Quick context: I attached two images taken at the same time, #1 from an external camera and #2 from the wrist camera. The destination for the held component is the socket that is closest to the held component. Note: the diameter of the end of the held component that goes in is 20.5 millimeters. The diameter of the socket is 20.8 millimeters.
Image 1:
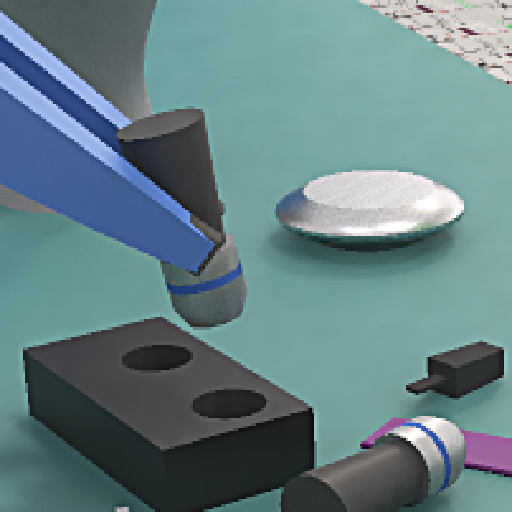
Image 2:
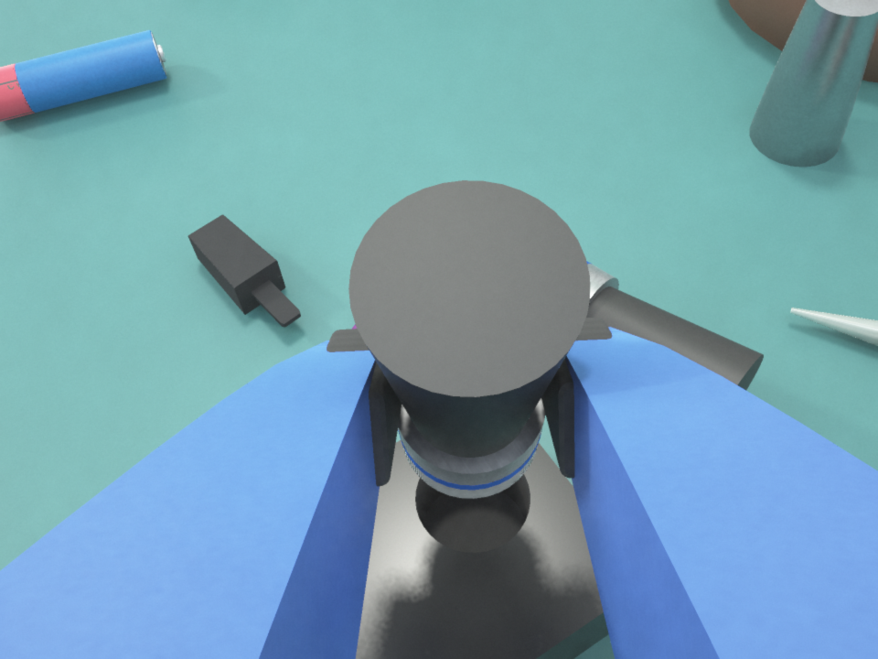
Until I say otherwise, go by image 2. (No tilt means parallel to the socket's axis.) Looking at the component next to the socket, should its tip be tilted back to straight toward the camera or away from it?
Its tip should be tilted back toward the camera.
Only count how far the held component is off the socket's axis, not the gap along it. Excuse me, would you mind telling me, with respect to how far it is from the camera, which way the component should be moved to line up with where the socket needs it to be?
Farther from the camera
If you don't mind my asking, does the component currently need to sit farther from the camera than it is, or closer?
farther
